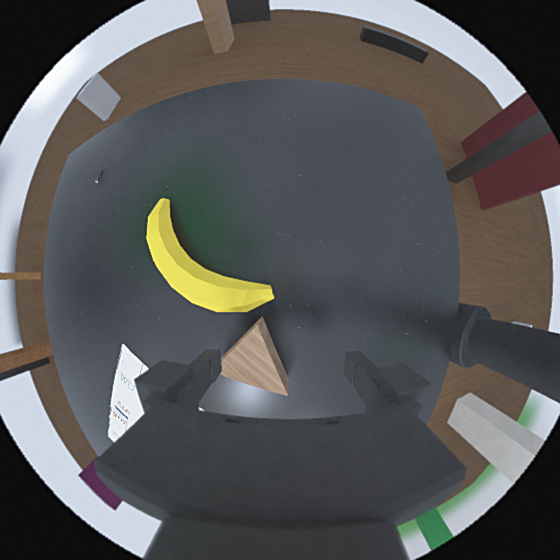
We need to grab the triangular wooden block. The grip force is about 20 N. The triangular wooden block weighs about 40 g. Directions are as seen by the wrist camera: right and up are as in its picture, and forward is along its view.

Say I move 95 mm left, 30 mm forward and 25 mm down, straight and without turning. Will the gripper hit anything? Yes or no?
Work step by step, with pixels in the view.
Path of the gripper's tip: (283, 363) to (182, 367)
Height above the table: 56 mm to 29 mm
After 80 mm, a finger hits the triangular wooden block at (247, 381).
Answer: Yes

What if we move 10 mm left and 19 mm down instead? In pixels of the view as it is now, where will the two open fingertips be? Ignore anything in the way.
(211, 382) and (329, 386)

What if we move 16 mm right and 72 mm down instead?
(249, 434) and (351, 431)

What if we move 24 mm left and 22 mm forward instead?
(201, 347) and (306, 352)

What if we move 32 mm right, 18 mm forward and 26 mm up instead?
(267, 320) and (376, 318)
